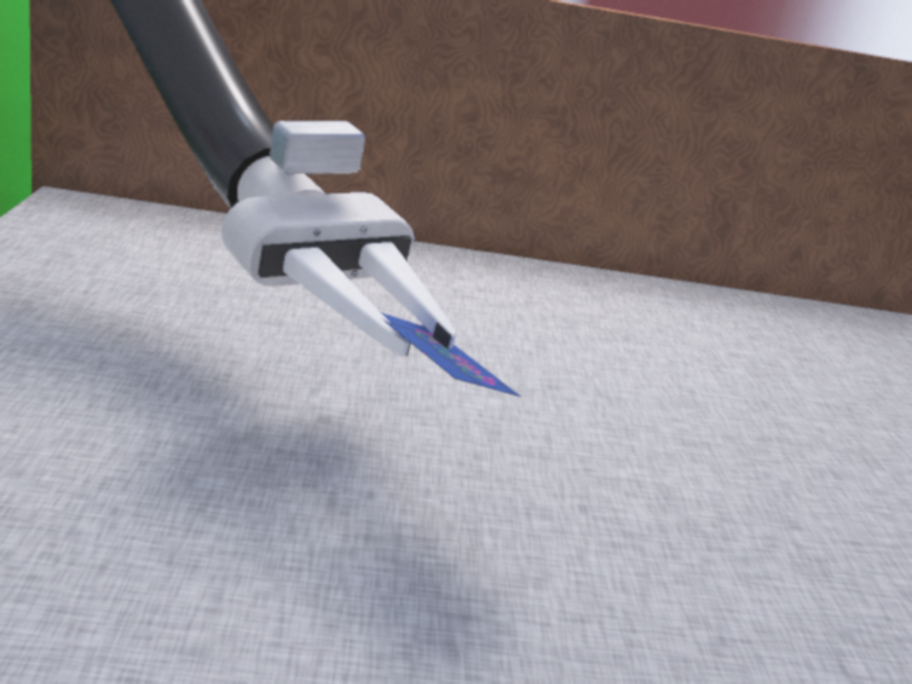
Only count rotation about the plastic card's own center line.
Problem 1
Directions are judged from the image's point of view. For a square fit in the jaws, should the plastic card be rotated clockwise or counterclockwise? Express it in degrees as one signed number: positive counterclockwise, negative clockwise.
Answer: 21

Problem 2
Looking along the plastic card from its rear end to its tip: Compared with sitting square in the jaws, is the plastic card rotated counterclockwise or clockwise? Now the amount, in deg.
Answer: counterclockwise, 21°

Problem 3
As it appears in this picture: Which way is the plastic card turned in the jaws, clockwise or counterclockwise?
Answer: clockwise

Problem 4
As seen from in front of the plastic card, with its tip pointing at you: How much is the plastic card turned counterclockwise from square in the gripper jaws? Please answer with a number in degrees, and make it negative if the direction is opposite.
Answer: -21
